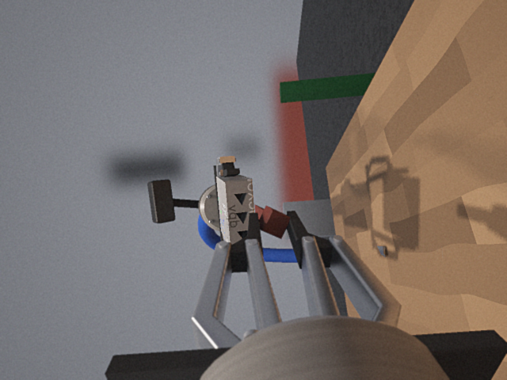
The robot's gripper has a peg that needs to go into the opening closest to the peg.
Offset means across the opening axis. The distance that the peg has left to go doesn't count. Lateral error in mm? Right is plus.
5 mm
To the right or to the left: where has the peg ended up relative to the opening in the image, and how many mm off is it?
To the right, 5 mm
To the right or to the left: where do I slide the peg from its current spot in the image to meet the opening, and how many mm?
To the left, 5 mm
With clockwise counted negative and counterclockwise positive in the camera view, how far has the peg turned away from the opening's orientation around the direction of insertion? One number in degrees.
-30°
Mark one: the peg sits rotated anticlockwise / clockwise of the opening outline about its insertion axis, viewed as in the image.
clockwise
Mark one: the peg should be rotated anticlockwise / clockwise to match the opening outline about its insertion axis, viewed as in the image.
anticlockwise
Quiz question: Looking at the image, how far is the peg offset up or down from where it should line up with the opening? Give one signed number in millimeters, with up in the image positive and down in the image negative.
-4 mm
